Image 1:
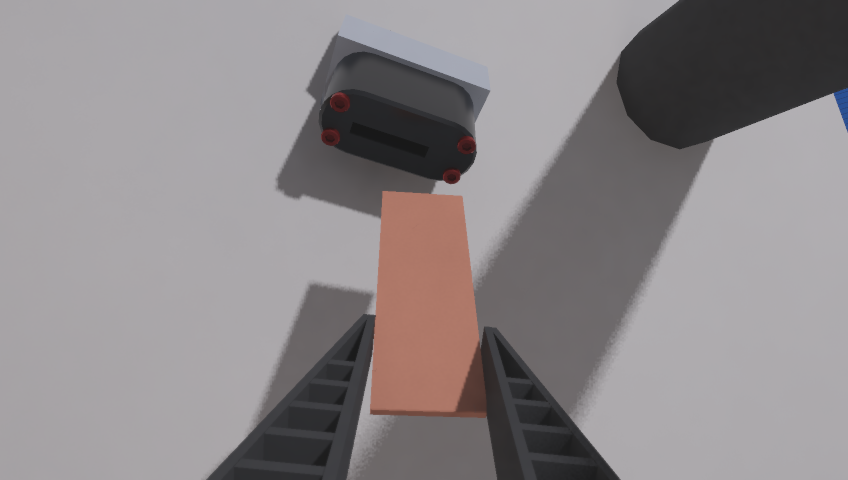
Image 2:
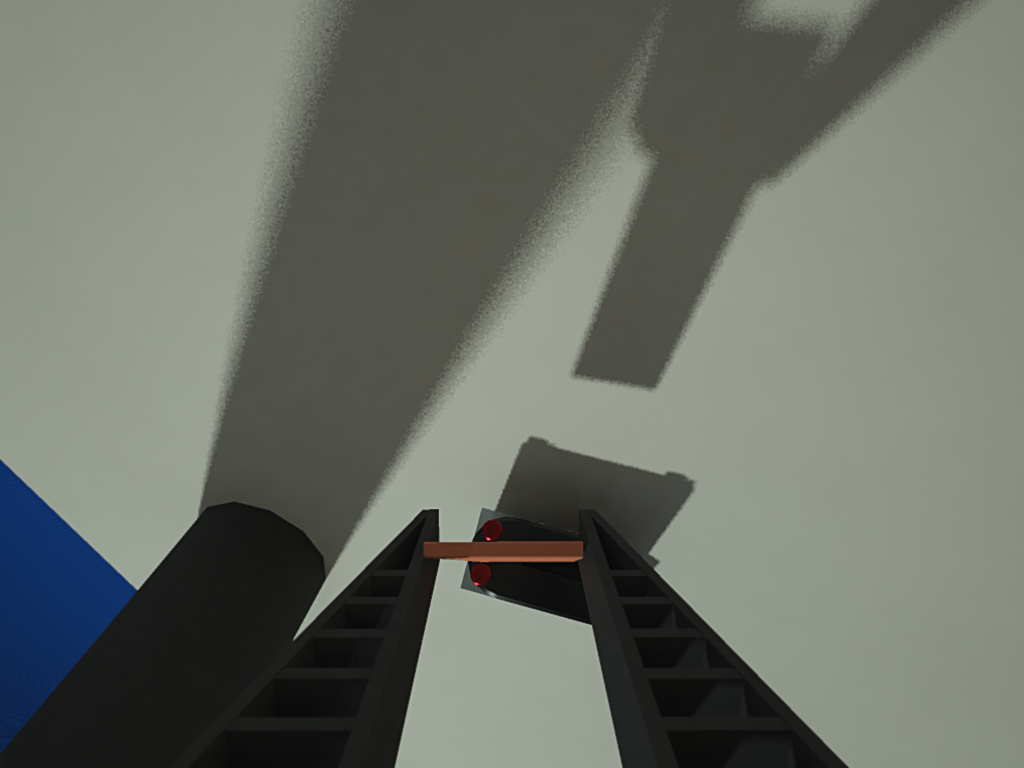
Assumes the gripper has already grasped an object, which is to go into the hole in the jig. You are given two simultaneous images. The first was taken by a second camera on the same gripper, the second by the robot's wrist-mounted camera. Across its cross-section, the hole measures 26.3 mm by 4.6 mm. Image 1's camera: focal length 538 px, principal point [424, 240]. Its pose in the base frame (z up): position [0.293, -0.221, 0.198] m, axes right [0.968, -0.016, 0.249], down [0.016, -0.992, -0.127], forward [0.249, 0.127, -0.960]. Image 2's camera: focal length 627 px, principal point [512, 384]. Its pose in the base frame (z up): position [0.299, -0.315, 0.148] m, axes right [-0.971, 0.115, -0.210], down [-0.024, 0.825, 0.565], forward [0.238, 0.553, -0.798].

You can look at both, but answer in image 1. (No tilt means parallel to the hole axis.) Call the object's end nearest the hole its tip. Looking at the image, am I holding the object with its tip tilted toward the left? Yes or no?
Yes
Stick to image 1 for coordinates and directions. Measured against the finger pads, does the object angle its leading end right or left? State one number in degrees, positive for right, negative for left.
-4
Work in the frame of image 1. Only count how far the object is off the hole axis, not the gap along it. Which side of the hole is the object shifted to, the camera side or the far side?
The far side, 3.3 mm.
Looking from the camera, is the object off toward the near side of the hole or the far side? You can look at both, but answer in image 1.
Far side
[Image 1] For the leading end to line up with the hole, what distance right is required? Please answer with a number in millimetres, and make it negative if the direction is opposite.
-12.1
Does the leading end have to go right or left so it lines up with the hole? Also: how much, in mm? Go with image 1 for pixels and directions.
left, 12.1 mm
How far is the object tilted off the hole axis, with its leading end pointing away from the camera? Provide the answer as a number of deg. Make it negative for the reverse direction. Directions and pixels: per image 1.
-1
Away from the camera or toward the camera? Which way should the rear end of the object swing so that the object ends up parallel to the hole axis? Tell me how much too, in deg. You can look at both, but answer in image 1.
toward, 1 deg
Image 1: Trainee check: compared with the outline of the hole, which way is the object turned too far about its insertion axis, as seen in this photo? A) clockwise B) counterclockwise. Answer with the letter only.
B
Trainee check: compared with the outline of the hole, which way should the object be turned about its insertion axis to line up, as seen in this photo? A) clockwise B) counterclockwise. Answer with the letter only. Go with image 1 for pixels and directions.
A
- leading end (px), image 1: [422, 196]
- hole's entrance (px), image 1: [389, 140]
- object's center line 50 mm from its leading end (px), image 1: [426, 328]
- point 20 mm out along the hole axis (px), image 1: [384, 175]
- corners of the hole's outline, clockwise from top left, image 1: [352, 121], [429, 147], [424, 158], [349, 133]
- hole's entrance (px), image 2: [567, 569]
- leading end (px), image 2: [526, 557]
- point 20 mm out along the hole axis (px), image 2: [572, 570]
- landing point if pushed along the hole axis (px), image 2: [526, 557]
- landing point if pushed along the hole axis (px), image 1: [424, 152]
